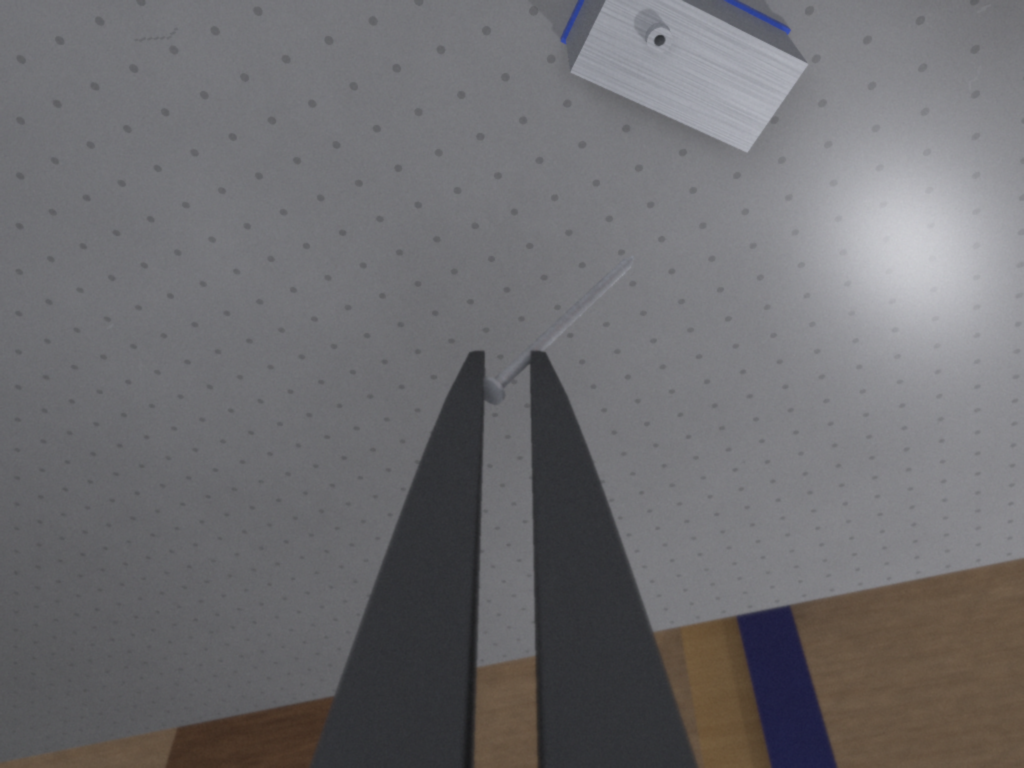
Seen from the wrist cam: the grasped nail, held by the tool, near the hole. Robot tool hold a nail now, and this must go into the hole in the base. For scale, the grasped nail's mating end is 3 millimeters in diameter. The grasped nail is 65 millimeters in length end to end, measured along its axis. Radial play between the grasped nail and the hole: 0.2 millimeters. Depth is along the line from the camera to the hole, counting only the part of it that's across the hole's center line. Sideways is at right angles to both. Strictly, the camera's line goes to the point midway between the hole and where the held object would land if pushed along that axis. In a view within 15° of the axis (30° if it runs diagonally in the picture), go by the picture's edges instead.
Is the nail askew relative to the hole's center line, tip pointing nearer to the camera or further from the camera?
further
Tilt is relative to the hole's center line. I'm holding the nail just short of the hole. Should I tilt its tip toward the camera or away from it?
Toward the camera.
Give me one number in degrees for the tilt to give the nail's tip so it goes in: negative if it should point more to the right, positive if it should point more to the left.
+31.2°
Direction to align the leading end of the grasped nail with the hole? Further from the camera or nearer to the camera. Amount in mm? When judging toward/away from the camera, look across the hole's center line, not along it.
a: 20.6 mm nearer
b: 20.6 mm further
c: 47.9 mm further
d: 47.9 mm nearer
a
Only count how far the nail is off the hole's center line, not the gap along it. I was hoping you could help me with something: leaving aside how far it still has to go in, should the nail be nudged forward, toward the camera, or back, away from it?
forward
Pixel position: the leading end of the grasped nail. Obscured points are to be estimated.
(634, 256)
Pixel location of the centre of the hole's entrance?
(659, 40)
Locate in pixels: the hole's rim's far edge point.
(661, 45)
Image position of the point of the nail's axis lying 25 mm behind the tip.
(585, 302)
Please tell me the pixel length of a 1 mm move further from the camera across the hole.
3.2
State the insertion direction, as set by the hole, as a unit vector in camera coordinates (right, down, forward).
[0.00, -0.68, 0.73]
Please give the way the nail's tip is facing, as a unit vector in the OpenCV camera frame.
[0.56, -0.54, 0.63]
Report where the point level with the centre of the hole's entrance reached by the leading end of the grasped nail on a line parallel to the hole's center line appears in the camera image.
(607, 124)
